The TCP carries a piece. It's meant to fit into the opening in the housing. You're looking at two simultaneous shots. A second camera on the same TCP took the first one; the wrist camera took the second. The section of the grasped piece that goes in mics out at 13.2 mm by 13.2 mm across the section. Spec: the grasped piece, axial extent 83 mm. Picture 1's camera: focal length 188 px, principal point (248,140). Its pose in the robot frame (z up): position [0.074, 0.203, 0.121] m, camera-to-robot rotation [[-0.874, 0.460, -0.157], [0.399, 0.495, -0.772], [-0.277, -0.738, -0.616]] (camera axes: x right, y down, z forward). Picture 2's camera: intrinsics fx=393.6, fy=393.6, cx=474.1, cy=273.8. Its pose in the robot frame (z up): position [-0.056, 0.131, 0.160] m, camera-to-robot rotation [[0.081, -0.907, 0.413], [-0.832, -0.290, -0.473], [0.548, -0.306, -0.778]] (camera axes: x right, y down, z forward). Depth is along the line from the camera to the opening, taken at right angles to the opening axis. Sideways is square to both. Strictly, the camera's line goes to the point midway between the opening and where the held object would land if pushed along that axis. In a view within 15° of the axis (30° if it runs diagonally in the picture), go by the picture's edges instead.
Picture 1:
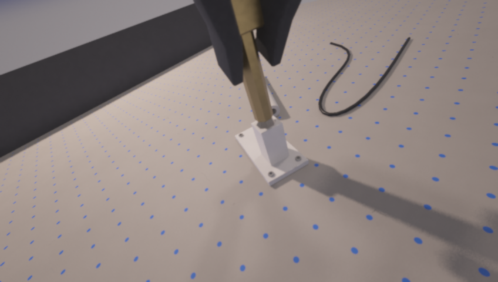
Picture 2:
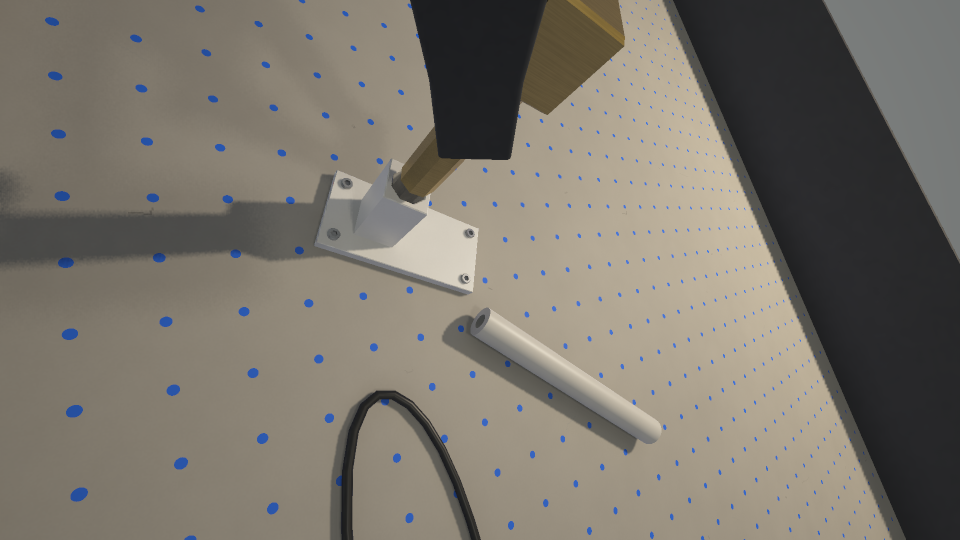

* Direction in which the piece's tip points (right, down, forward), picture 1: [0.28, 0.74, 0.62]
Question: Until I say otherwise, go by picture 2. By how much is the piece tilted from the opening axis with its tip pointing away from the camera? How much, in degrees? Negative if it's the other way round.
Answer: 0
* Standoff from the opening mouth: 5.1 mm
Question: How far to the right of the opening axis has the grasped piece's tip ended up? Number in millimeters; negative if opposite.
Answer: 0.7
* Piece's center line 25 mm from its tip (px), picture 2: (451,142)
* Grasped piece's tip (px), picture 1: (264,116)
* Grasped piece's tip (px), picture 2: (417,180)
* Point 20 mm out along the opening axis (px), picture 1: (259,99)
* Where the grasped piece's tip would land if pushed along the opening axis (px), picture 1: (265,122)
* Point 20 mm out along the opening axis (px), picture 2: (434,158)
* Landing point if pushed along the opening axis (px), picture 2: (411,187)
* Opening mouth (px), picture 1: (266,122)
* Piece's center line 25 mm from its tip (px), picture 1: (255,86)
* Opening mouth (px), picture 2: (409,186)
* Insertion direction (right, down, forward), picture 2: [-0.55, 0.31, 0.78]
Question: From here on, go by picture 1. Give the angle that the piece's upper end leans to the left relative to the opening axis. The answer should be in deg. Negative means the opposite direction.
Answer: 0
